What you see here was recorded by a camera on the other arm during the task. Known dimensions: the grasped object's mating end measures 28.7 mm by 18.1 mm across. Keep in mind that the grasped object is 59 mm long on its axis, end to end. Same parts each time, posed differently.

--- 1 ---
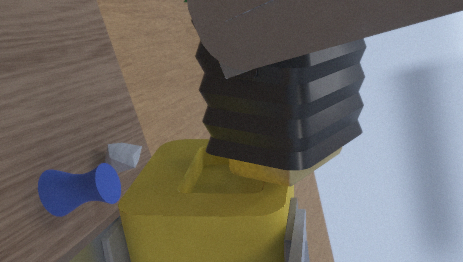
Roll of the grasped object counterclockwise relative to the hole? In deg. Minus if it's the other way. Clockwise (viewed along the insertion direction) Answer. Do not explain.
-28
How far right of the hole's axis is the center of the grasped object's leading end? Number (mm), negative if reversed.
16.5
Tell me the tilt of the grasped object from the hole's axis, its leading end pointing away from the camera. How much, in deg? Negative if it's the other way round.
-3
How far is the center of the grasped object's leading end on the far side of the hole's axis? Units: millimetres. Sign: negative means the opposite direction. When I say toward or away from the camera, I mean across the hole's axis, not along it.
-9.6
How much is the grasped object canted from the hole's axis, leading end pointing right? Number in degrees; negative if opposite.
0
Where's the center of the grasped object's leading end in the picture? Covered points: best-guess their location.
[289, 163]
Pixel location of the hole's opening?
[228, 167]

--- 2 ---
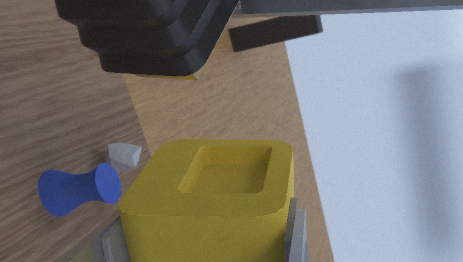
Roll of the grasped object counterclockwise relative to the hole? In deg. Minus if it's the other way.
-22
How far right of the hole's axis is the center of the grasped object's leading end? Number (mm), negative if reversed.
-6.3
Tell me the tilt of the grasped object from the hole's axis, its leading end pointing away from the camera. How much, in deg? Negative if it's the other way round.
26
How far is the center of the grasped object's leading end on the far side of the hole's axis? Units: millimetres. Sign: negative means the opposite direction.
2.6
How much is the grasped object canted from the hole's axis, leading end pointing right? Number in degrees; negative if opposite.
20
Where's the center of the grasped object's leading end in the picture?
[190, 37]
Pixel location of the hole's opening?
[228, 167]
